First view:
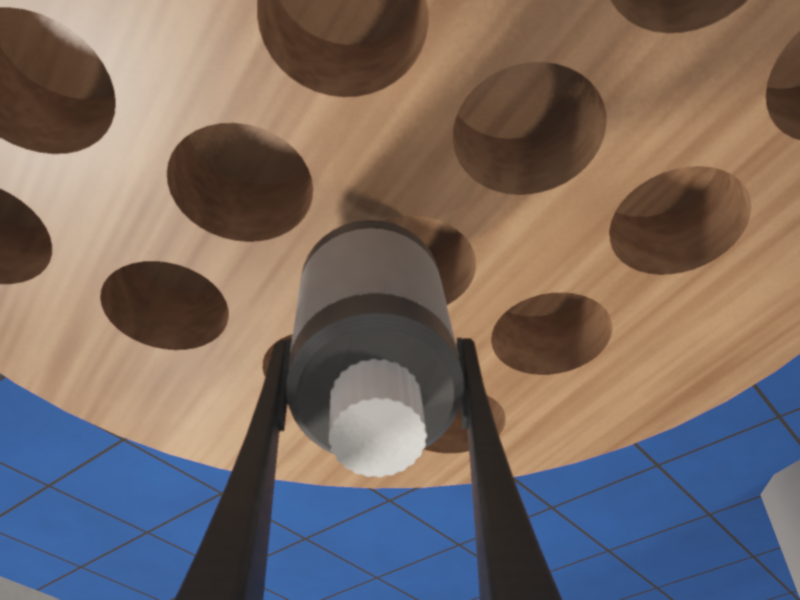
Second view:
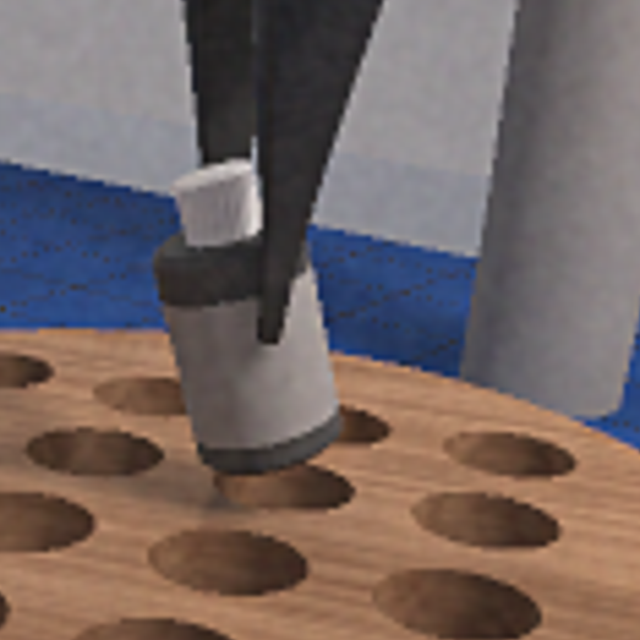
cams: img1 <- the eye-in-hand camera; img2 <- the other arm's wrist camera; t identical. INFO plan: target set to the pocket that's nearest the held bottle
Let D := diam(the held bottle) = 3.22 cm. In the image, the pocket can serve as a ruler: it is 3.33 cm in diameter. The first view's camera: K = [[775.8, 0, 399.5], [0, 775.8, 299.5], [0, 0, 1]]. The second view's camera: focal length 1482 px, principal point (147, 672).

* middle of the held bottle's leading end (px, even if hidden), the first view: (370, 281)
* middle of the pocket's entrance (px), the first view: (410, 267)
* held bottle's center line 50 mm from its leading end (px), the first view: (376, 403)
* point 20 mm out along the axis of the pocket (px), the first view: (411, 324)
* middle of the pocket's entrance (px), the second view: (283, 484)
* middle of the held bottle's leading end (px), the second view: (271, 447)
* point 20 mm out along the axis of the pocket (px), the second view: (292, 401)
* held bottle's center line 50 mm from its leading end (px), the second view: (222, 224)
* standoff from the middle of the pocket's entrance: 13.0 mm
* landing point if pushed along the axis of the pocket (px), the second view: (265, 502)
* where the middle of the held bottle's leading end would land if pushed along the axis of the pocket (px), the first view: (371, 245)
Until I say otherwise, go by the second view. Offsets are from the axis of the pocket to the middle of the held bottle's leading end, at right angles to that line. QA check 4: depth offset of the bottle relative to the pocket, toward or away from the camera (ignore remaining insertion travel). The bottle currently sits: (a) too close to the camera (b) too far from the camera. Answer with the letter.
a
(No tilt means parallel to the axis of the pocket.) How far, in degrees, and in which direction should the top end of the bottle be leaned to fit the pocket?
17° to the right
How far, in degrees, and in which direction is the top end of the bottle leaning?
17° to the left
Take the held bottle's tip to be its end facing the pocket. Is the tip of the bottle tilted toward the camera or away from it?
away
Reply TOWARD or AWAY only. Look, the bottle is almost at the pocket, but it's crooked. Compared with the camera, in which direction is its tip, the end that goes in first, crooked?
AWAY
